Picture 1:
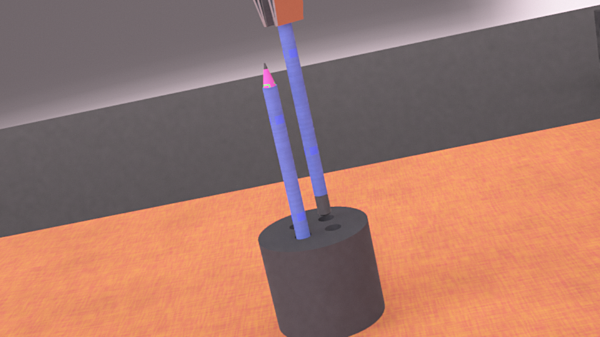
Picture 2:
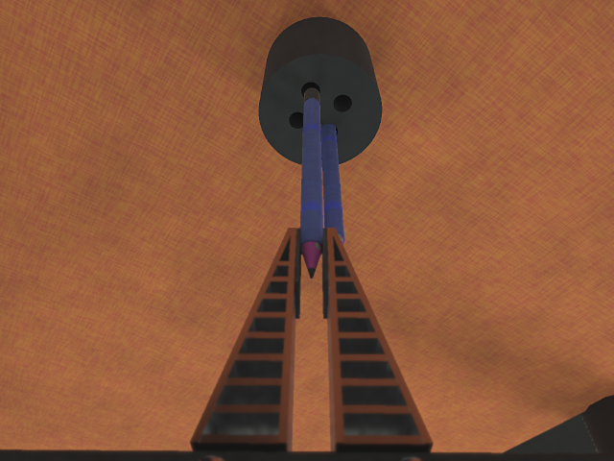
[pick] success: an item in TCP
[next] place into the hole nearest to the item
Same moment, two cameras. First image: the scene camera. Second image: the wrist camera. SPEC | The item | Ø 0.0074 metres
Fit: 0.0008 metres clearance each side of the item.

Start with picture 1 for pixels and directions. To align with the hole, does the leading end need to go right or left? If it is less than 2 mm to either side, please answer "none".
none
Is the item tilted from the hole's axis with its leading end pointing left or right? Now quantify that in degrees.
0°
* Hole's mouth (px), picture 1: [326, 218]
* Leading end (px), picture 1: [325, 214]
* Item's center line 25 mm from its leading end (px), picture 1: [315, 170]
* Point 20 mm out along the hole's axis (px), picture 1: [318, 184]
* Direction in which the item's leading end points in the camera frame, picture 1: [0.21, 0.94, 0.28]
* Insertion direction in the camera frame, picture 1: [0.21, 0.94, 0.28]
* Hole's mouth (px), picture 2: [310, 91]
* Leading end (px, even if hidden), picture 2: [311, 94]
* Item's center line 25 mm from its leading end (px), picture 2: [311, 120]
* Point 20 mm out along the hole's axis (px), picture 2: [310, 110]
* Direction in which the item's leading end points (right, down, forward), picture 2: [0.01, -0.65, 0.76]
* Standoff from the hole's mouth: 2.7 mm
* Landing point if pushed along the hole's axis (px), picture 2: [311, 91]
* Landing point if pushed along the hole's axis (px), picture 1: [326, 218]
